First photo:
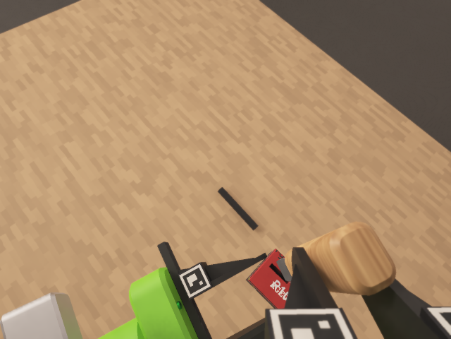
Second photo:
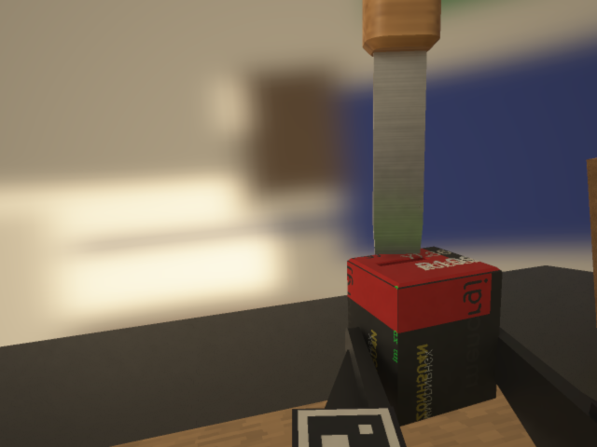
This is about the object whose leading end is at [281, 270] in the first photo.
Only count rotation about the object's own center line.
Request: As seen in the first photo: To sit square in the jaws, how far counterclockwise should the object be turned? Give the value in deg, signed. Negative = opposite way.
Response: -24.3
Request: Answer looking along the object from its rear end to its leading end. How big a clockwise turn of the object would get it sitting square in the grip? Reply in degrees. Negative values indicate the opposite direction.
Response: 24.3
